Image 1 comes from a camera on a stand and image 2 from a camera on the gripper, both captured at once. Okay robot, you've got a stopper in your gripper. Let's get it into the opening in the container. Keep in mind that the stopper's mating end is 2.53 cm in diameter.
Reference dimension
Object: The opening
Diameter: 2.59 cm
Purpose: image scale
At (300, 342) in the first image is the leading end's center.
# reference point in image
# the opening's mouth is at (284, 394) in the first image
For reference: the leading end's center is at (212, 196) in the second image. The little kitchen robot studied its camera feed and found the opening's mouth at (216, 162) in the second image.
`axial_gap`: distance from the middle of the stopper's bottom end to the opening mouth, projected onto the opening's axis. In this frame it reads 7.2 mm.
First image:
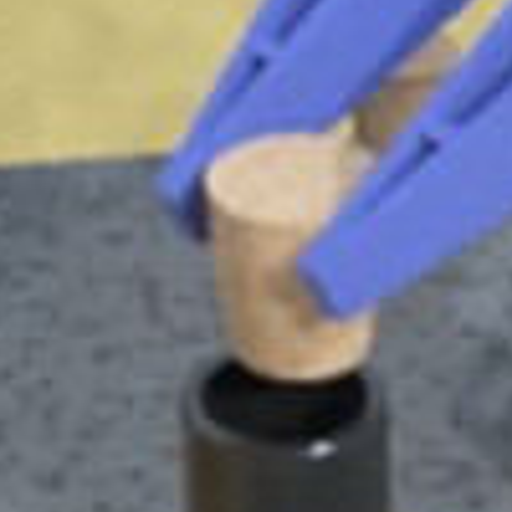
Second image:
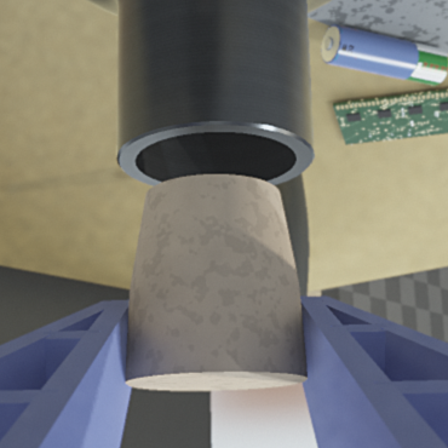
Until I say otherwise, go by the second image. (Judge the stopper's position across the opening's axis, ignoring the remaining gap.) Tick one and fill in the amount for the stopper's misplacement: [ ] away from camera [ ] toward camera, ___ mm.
Toward camera, 4.3 mm

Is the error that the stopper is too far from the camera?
No

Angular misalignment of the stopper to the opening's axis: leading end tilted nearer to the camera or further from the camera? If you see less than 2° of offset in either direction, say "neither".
neither

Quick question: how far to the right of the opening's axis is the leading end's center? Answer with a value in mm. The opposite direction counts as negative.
-0.6
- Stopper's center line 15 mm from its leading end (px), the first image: (298, 256)
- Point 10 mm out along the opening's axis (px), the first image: (282, 338)
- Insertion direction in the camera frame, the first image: [0.05, 0.91, 0.41]
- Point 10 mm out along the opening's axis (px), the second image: (217, 222)
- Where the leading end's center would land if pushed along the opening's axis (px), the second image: (211, 153)
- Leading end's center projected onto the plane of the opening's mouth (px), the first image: (302, 382)
